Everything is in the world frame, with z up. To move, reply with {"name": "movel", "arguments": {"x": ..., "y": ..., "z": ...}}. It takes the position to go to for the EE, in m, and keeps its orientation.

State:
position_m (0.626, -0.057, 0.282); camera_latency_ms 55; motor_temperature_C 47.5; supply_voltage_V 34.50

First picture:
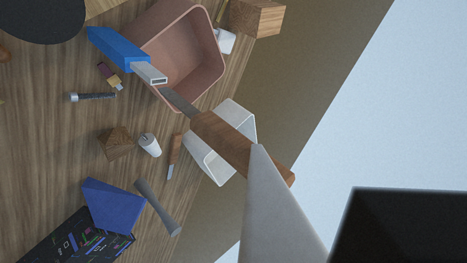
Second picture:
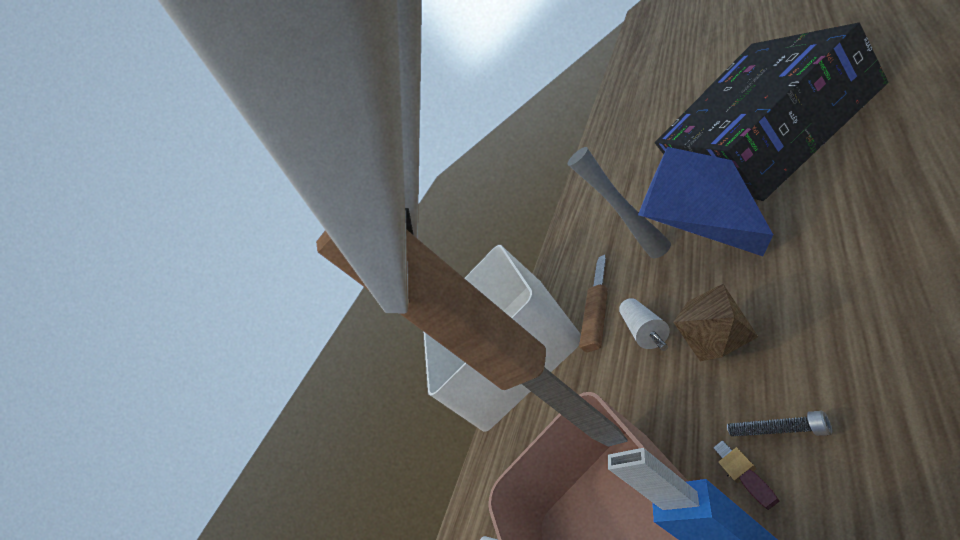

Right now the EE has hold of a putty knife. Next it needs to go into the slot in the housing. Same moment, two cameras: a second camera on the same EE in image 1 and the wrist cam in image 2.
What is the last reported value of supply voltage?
34.50 V
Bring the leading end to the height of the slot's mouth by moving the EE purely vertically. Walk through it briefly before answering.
Now at (0.626, -0.057, 0.282)
Move by (0.000, 0.000, -0.005)
x: 0.626 + 0.000 = 0.626
y: -0.057 + 0.000 = -0.057
z: 0.282 - 0.005 = 0.277
Final answer: {"name": "movel", "arguments": {"x": 0.626, "y": -0.057, "z": 0.277}}
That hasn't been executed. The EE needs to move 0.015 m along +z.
{"name": "movel", "arguments": {"x": 0.626, "y": -0.057, "z": 0.297}}
